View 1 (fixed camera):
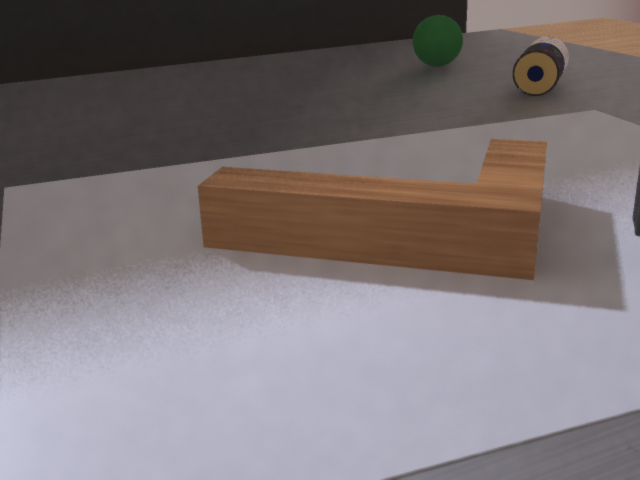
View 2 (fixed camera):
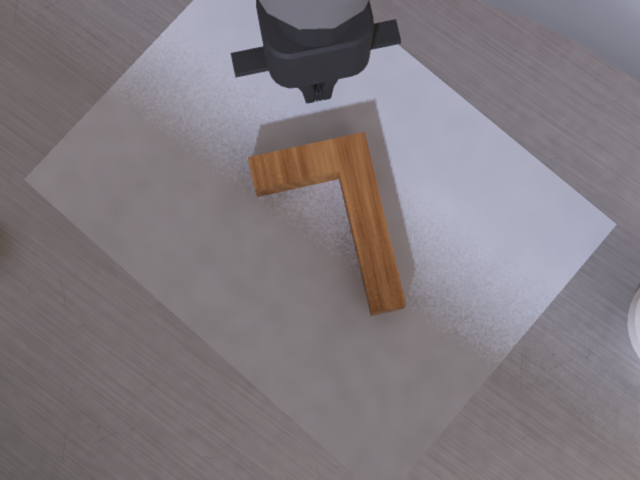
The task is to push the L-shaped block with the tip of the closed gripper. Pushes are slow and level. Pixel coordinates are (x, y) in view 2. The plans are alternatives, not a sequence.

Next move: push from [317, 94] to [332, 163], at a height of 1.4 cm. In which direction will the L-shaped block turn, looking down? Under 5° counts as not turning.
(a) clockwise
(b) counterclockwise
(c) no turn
c

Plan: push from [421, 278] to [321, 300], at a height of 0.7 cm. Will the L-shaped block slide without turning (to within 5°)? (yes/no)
no

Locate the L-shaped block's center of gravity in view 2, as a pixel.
[343, 206]

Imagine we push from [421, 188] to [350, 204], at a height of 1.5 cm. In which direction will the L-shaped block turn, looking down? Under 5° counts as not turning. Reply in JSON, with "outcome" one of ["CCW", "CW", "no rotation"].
{"outcome": "no rotation"}

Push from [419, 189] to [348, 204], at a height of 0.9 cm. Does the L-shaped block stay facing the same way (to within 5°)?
Yes.

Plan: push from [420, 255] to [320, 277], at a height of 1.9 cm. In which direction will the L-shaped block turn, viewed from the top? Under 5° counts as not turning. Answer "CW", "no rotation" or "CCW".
CW
